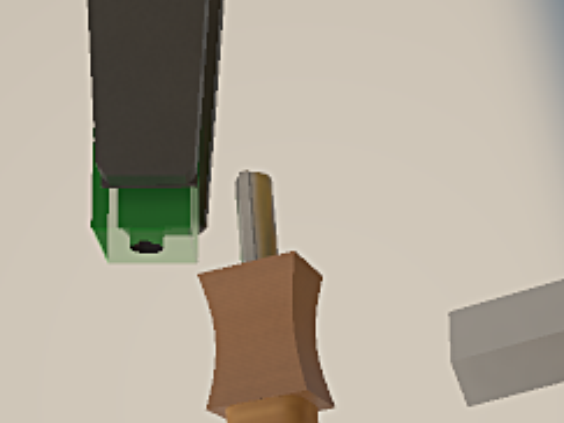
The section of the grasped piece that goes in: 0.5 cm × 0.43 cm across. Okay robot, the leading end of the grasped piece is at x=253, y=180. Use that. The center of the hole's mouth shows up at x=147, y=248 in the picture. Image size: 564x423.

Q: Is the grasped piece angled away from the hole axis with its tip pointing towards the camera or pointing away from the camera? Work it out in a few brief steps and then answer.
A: Tip at x=253, y=180
20 mm back along its center line: x=266, y=345
If it were straight, that would be at x=254, y=349
The difference has a component of 3.6 px towards the camera
At about 2.27 px/mm, that's 3.6 / 2.27 = 1.6 mm
Its back end leans asin(1.6 / 20) = 5° that way, so its tip points away from the camera
So: away
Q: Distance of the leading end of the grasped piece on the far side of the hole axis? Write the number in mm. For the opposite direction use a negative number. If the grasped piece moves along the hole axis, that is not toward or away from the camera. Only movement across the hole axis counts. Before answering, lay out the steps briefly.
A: Tip at x=253, y=180, hole at x=147, y=248
Gap along the axis ≈ 1.6 mm
Pushed straight in, it lands at x=253, y=167
Its miss has a component of 82.4 px towards the camera
Scale that way ≈ 2.83 px/mm
Offset = 82.4 / 2.83 = 29.1 mm
So: -29.1
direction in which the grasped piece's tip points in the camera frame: [-0.09, -0.96, 0.27]
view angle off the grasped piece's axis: 63°
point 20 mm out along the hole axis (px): x=144, y=389
